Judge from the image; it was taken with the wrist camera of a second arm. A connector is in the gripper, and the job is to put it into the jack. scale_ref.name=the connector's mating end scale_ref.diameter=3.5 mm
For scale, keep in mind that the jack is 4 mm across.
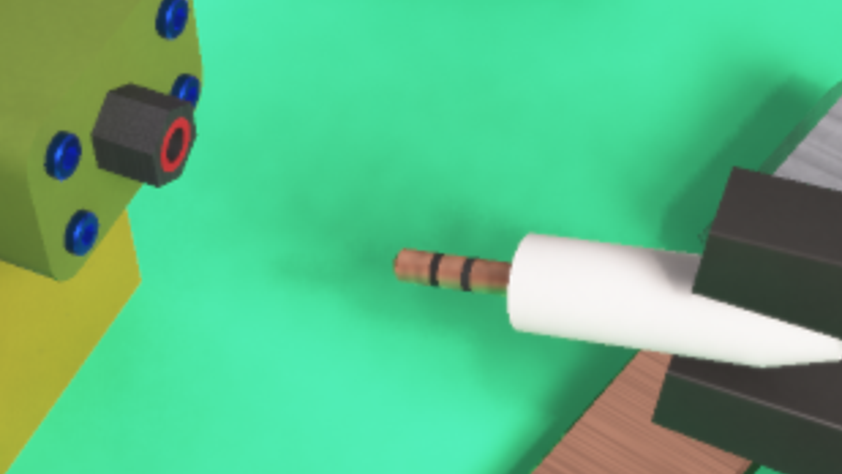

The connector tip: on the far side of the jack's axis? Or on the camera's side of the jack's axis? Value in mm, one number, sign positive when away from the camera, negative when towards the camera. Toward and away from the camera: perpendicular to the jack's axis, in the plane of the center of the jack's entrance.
-0.1
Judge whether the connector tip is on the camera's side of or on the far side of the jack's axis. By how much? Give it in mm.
Camera's side, 0.1 mm
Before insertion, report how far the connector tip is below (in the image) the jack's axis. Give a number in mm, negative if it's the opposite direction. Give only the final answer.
4.7
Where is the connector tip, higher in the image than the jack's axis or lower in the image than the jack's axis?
Lower
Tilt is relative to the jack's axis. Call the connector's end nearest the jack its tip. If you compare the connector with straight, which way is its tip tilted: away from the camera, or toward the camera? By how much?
Away from the camera, 5.9 degrees
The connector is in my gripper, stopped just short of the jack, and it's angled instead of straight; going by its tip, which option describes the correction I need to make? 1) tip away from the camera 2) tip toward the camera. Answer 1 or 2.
2
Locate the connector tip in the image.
(397, 264)
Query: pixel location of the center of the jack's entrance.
(175, 145)
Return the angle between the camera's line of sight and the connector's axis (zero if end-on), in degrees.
67.4°
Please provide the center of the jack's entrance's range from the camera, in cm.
19.9 cm
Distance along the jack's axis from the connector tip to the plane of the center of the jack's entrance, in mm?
28.0 mm
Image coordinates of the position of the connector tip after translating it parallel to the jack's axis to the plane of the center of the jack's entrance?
(161, 186)
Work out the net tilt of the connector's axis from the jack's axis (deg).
11.4°
